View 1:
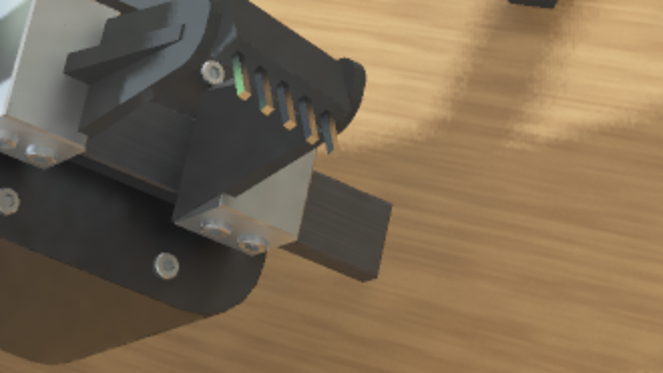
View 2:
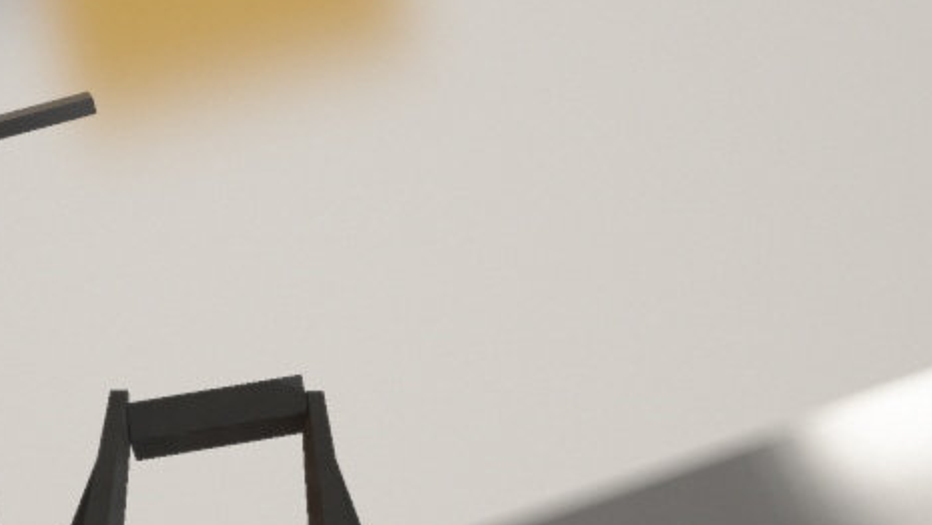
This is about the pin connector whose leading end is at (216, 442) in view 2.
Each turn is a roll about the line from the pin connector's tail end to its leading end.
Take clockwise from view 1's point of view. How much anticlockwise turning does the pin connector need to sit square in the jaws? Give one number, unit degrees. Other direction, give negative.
10
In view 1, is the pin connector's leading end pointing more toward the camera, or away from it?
Toward
